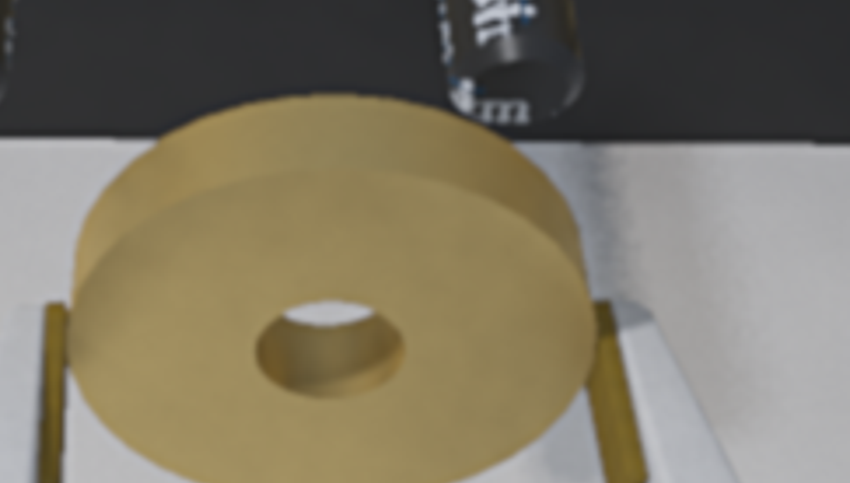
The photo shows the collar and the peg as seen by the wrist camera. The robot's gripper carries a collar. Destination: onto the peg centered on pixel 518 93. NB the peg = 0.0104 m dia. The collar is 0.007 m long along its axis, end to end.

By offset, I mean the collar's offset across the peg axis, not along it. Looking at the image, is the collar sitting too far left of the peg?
Yes
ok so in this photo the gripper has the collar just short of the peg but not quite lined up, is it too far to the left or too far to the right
too far to the left
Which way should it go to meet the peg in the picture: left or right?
Right
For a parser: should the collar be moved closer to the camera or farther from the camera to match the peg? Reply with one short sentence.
It should be moved closer to the camera.
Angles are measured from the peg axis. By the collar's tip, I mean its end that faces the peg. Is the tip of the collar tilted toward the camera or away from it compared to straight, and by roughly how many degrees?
Away from the camera, 5°
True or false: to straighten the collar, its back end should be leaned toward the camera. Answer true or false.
false
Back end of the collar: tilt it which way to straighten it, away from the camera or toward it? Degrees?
Away from the camera, 5°
